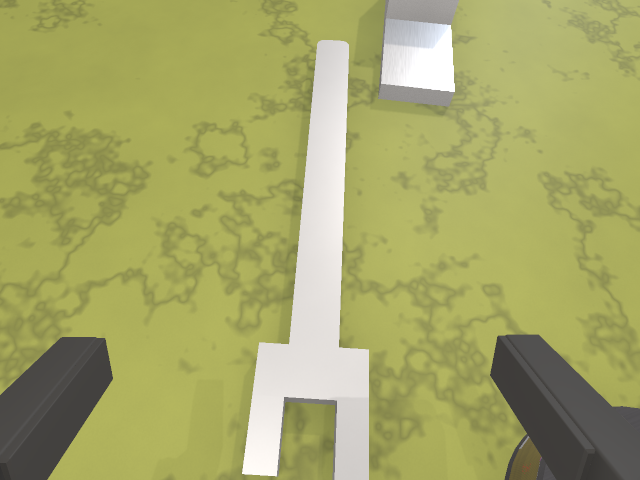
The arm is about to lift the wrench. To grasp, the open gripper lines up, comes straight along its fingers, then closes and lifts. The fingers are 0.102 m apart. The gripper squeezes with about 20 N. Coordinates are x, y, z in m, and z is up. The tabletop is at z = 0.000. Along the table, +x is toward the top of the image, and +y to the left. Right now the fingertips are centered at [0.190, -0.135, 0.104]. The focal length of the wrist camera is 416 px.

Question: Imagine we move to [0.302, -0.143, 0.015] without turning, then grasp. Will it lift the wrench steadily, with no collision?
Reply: Yes.

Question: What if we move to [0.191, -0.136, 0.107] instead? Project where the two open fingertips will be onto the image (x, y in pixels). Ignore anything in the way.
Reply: [111, 353] and [503, 350]

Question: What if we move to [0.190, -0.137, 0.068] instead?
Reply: [159, 384] and [459, 381]

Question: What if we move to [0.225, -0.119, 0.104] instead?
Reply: [86, 242] and [420, 242]

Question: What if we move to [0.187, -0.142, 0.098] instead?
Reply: [143, 373] and [513, 369]

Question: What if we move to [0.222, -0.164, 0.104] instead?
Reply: [235, 251] and [565, 252]

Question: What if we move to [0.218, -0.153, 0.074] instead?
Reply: [214, 301] and [494, 300]

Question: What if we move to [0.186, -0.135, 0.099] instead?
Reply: [113, 379] and [488, 376]
